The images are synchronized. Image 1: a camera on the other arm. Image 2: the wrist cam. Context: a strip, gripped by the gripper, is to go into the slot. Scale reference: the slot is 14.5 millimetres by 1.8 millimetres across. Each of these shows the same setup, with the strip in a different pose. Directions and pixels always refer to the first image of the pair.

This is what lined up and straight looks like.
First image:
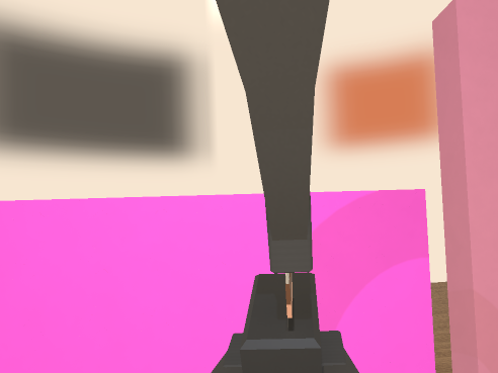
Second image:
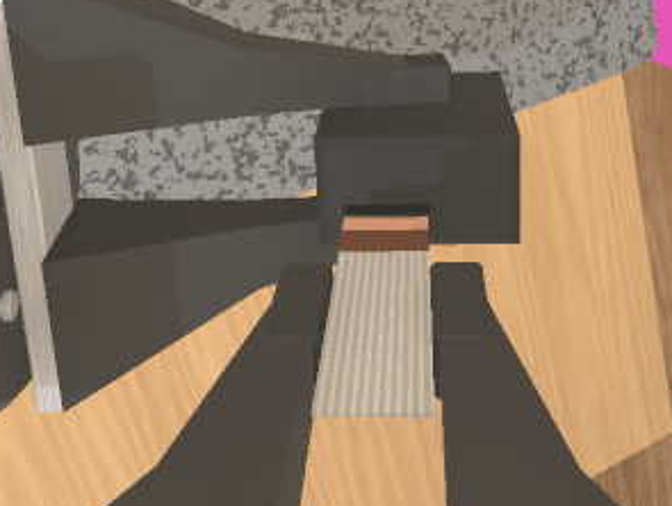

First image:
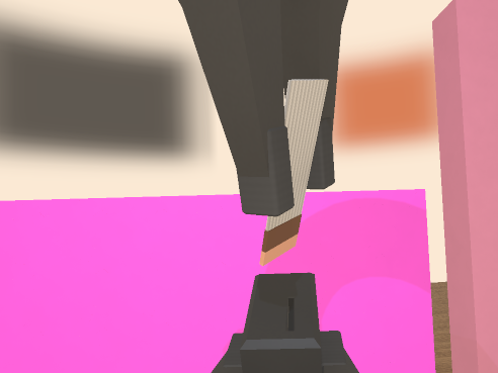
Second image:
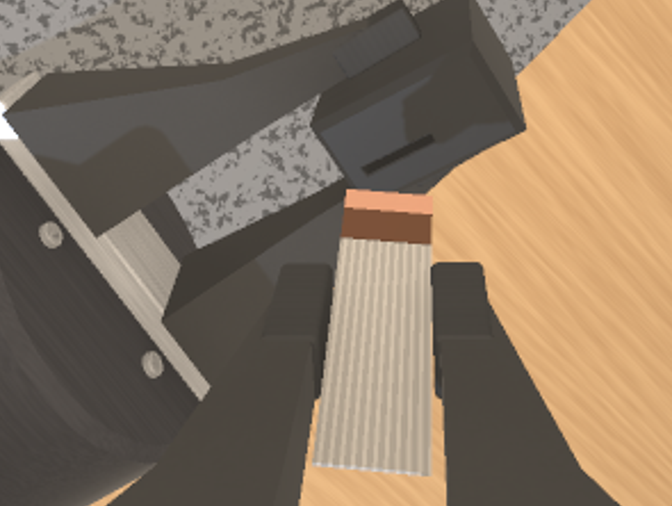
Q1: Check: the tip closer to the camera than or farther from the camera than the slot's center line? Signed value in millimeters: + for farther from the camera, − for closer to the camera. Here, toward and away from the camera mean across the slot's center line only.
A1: 1

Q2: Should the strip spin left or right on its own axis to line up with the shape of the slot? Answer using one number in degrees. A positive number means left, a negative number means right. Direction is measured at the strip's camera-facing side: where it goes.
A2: -35

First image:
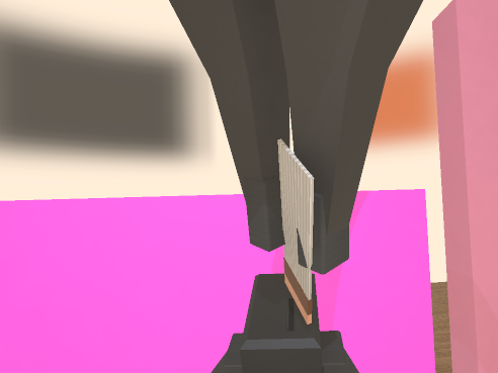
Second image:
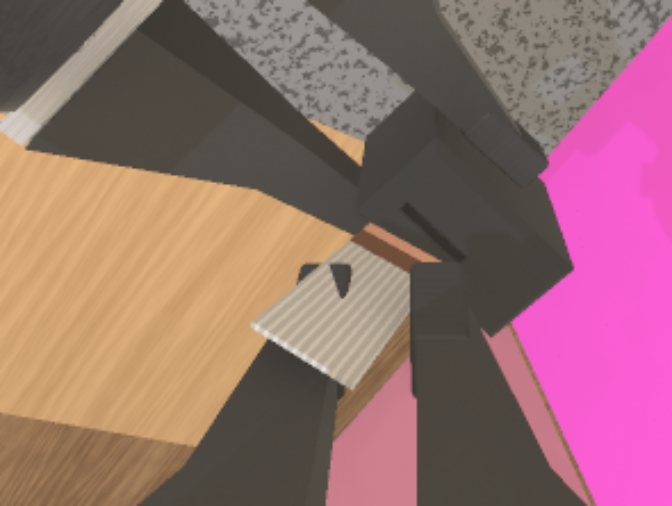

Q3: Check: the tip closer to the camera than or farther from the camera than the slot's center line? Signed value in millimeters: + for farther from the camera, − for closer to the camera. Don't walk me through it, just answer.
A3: -5

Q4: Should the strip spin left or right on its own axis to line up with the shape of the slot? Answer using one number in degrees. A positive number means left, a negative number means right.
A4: 24

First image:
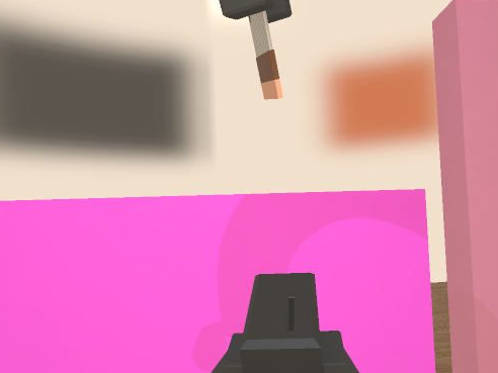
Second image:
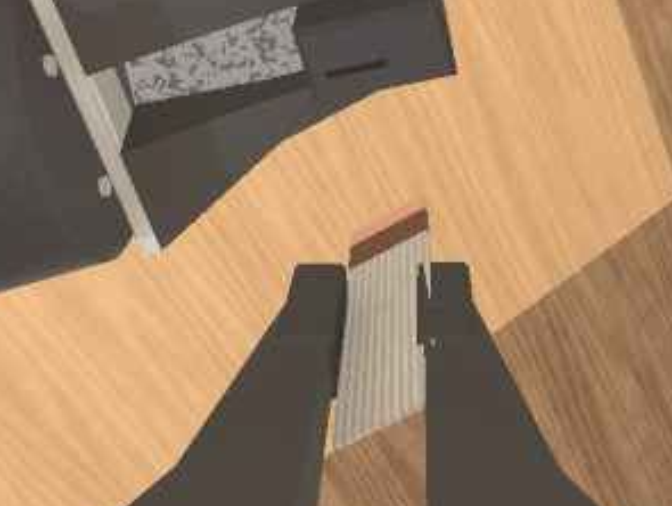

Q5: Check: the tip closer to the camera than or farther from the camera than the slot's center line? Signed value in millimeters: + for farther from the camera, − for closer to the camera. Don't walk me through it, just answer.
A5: 8

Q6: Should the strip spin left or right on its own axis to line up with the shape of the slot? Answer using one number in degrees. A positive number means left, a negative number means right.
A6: 18

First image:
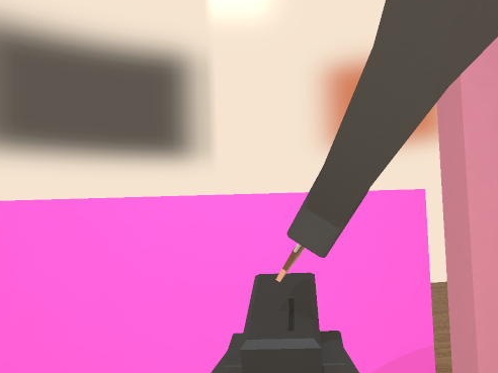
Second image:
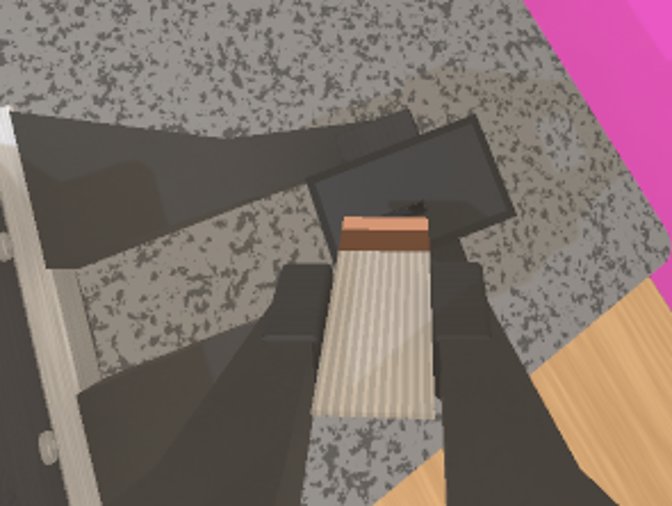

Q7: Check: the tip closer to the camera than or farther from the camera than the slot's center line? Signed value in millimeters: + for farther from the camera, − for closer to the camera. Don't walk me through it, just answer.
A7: 0

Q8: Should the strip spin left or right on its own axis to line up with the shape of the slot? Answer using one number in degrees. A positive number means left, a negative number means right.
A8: -21
